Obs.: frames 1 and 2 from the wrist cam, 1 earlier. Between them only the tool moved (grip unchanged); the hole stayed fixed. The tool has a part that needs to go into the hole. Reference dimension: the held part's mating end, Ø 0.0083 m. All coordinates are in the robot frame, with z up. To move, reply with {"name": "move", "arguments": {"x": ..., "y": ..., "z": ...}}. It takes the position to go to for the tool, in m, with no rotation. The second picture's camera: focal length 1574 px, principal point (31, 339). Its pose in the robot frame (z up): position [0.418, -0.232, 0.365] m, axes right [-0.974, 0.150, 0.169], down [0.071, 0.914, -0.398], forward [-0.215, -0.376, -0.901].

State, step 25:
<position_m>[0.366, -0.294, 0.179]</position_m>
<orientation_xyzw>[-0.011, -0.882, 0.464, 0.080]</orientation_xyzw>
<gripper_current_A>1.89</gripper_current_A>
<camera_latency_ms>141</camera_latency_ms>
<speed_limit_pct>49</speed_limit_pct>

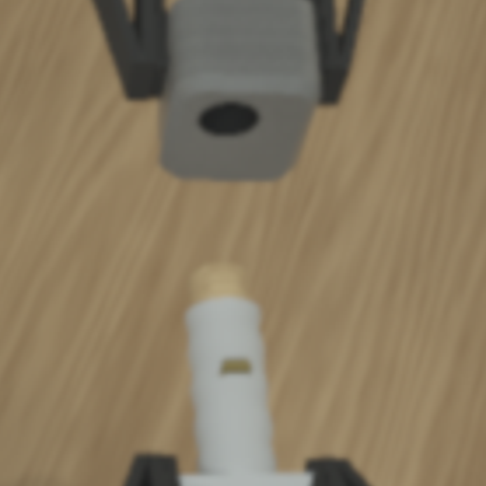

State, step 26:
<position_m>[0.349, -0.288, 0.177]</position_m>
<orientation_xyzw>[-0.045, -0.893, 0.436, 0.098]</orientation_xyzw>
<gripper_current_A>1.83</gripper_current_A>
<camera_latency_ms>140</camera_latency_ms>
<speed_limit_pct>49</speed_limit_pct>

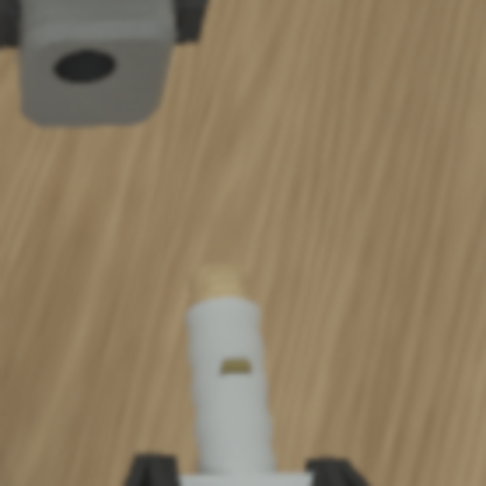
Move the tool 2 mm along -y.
{"name": "move", "arguments": {"x": 0.349, "y": -0.290, "z": 0.177}}
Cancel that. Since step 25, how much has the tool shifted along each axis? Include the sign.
[-0.017, 0.006, -0.002]
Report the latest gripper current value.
1.83 A
